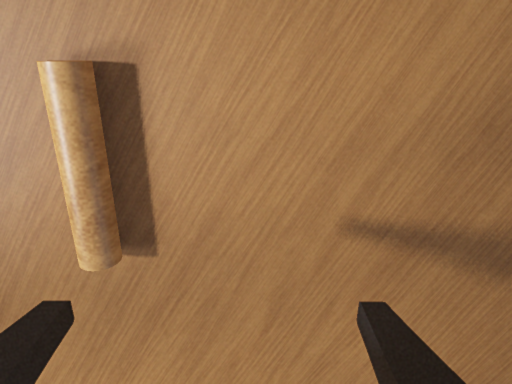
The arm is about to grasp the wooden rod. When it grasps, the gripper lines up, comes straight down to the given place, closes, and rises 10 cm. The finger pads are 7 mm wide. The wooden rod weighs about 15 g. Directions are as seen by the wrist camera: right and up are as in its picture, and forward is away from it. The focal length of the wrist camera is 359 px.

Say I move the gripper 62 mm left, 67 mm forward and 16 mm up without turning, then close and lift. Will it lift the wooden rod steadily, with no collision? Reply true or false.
true

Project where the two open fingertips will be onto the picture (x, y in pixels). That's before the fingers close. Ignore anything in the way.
[10, 226] and [178, 226]

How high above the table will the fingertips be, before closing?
11 mm

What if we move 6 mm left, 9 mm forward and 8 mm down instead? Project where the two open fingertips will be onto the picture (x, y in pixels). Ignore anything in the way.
[68, 326] and [328, 327]

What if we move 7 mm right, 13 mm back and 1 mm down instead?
[76, 332] and [406, 333]
